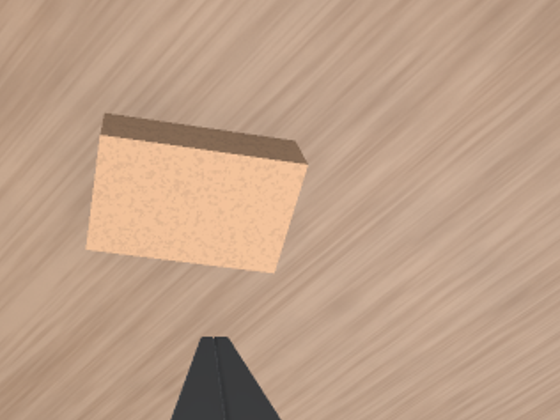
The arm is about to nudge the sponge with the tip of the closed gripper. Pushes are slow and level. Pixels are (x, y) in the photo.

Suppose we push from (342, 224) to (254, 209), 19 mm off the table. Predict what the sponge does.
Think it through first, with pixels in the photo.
In the photo, it goes mostly left.
The center of mass is at (191, 194). Projected to the push's height, it's at (191, 199).
The push's line passes through the center of mass.
Pushing left, through the center of mass, slides it with almost no turn.
Answer: It slides along with almost no turn.
